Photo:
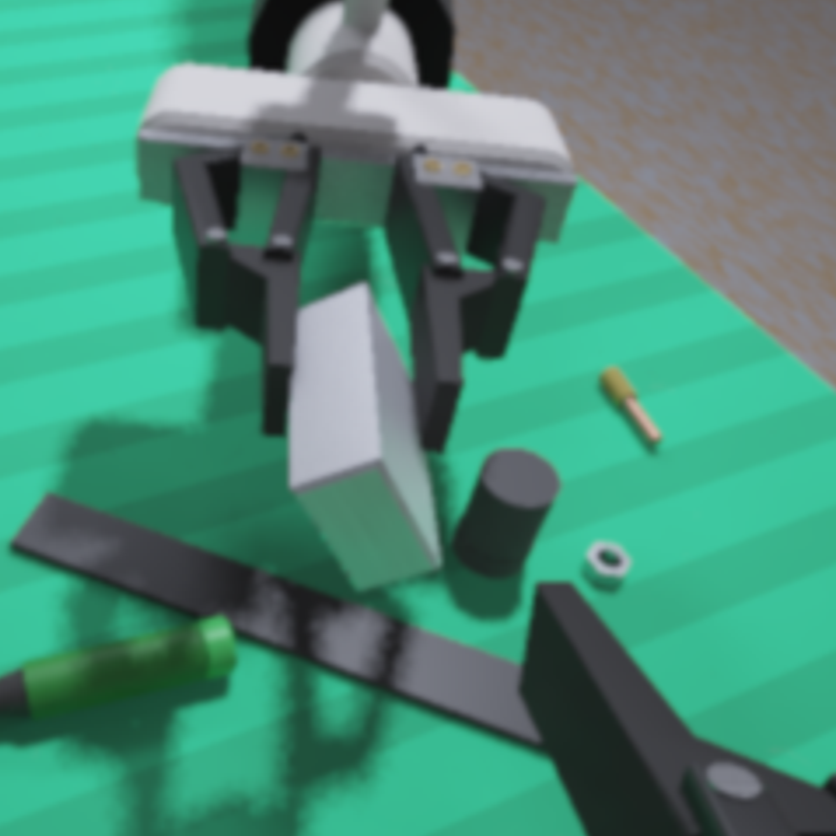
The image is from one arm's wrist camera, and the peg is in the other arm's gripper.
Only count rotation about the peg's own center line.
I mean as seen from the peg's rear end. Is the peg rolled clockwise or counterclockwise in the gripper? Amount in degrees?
clockwise, 32 degrees

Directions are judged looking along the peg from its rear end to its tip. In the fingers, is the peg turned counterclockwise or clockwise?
clockwise
